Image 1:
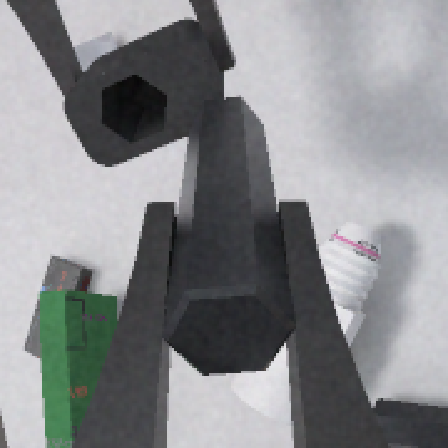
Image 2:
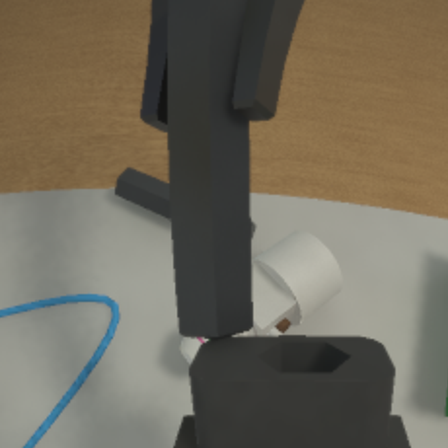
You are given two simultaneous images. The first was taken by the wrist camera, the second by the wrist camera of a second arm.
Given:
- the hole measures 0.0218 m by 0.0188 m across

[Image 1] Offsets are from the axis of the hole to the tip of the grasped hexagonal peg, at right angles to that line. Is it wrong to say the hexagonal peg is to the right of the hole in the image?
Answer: No
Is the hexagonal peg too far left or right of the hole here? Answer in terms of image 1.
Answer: right
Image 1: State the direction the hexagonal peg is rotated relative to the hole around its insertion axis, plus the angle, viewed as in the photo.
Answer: clockwise, 17.3°
